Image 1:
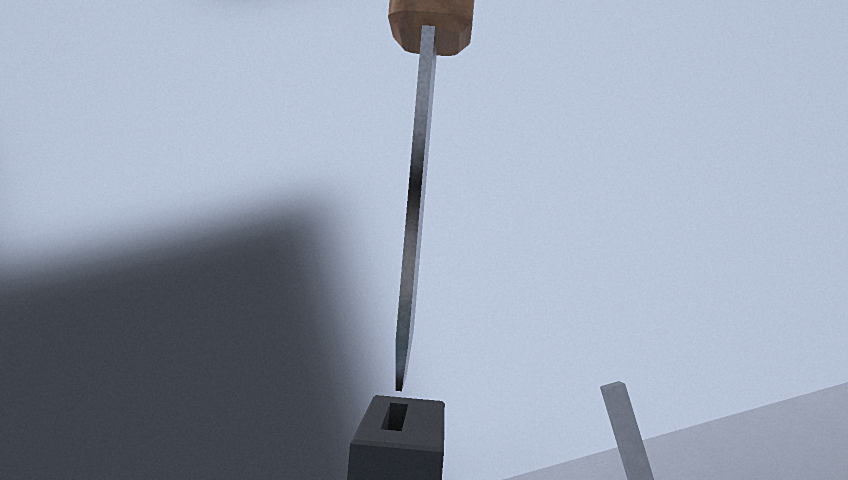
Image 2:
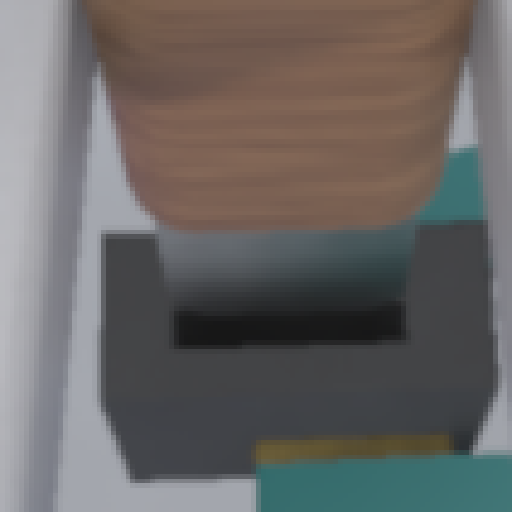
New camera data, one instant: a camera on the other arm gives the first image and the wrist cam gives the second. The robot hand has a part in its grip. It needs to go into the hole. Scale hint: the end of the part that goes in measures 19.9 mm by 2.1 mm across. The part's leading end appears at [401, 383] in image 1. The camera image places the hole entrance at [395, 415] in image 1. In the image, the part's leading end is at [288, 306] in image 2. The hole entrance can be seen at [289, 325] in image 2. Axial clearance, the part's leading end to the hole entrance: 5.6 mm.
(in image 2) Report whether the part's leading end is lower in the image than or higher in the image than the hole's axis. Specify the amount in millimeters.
0.5 mm higher
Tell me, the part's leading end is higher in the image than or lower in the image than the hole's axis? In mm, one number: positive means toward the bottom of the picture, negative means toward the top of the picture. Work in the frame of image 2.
-0.5
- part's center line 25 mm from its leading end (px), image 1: [413, 238]
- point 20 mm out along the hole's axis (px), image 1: [405, 299]
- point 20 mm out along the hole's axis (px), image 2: [288, 277]
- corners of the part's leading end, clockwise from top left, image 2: [207, 302], [368, 297], [369, 310], [207, 315]
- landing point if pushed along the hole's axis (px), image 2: [288, 319]
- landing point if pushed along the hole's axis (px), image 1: [398, 416]
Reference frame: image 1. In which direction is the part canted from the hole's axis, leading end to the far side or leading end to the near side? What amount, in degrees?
0.2 degrees to the near side
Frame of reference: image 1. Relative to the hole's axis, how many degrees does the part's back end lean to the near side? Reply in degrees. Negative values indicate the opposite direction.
-0.2
